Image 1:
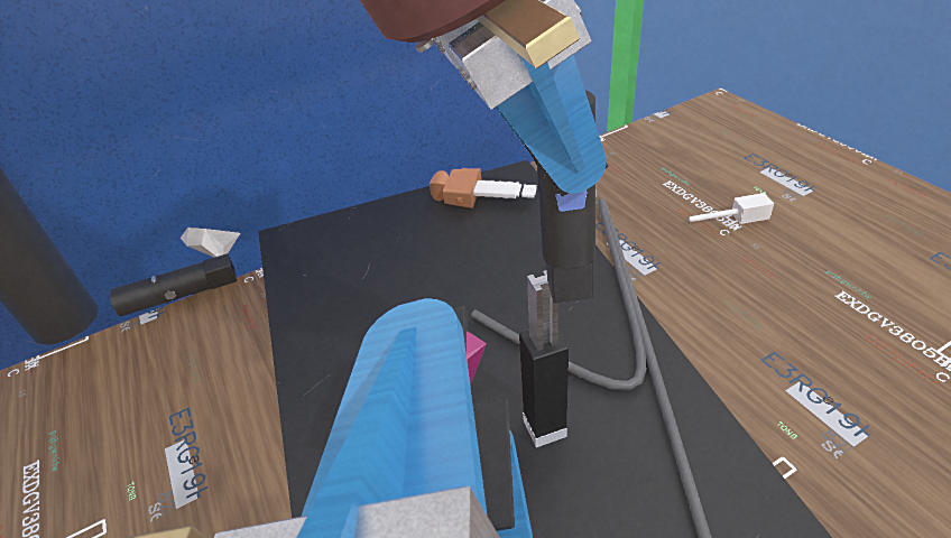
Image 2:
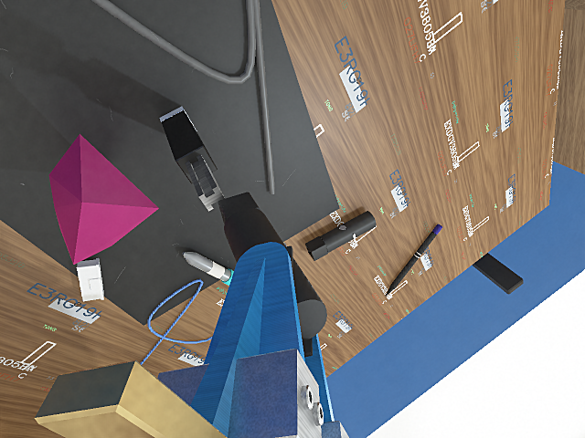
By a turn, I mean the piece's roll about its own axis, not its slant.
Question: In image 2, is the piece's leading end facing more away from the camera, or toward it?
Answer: Away
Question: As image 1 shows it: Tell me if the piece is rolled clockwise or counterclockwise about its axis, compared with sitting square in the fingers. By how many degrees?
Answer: 12° clockwise
